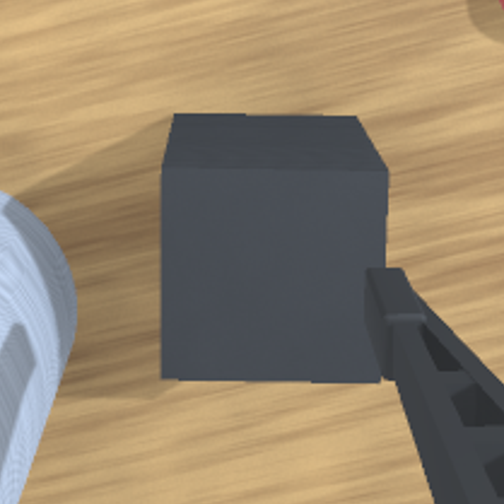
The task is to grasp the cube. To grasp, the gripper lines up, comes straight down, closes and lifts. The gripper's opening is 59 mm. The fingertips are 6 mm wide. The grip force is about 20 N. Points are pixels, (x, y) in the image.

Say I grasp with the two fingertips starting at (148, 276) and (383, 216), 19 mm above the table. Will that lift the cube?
Yes
